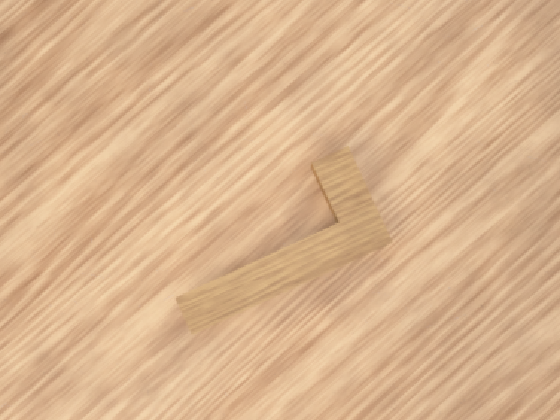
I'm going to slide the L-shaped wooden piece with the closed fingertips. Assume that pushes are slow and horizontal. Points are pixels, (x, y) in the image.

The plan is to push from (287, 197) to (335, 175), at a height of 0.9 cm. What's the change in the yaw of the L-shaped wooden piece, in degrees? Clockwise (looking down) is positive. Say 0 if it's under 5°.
13
